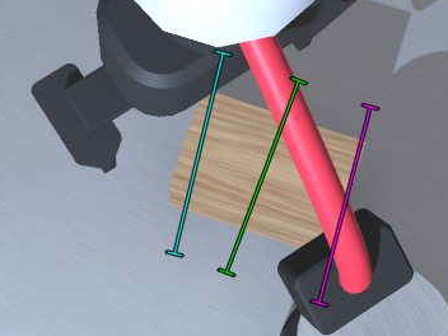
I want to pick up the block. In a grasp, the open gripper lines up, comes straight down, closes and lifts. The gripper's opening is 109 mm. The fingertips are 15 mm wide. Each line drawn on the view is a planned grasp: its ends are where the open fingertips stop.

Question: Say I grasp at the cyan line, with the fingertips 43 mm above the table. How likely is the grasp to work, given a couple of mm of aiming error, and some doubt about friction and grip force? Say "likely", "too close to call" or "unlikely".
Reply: likely
